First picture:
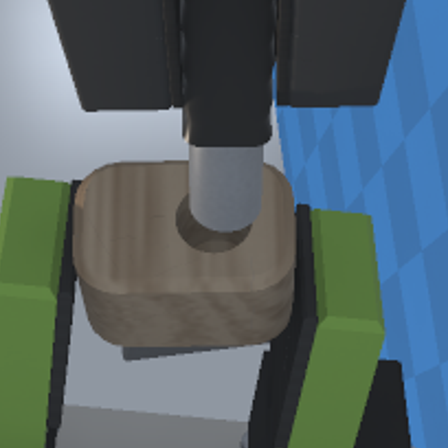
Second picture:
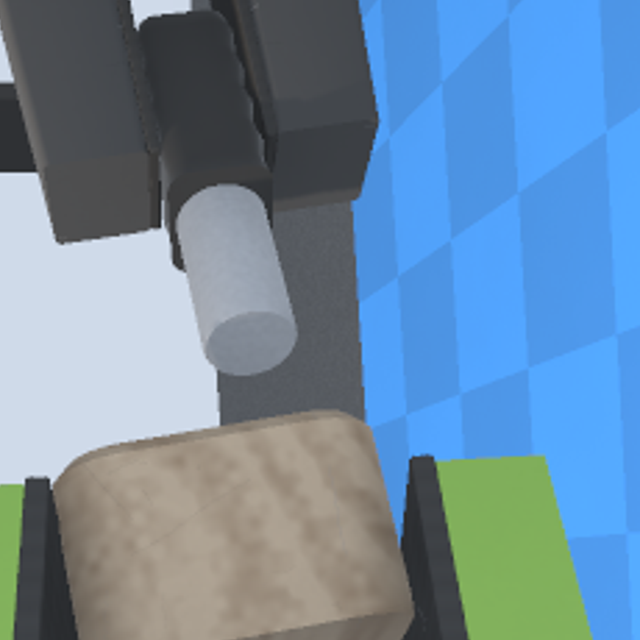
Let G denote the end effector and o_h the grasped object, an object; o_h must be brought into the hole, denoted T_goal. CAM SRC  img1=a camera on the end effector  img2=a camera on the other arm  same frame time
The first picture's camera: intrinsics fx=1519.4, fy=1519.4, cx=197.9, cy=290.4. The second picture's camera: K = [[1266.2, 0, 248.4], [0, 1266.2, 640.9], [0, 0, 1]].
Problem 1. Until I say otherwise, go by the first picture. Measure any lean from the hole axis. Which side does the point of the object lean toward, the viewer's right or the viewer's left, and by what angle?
The viewer's left, 2°
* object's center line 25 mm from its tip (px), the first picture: [227, 37]
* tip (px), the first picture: [225, 207]
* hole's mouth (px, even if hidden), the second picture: [251, 455]
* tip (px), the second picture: [250, 344]
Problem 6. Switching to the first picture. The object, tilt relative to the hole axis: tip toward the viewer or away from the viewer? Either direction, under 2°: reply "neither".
toward
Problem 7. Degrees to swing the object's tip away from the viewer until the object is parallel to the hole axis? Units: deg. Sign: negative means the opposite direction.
16
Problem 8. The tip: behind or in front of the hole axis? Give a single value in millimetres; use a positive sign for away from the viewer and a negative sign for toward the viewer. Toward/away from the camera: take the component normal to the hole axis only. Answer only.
-3
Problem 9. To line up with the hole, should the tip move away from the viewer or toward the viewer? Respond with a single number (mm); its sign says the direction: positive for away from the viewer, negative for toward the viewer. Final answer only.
3
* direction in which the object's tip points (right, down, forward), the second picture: [0.18, 0.86, -0.48]
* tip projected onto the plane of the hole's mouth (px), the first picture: [226, 241]
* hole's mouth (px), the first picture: [214, 218]
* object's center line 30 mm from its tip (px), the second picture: [195, 113]
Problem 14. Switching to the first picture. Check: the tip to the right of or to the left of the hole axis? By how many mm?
right, 1 mm
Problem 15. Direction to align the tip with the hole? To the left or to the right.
left
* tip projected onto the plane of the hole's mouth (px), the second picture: [271, 438]
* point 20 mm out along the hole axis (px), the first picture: [209, 133]
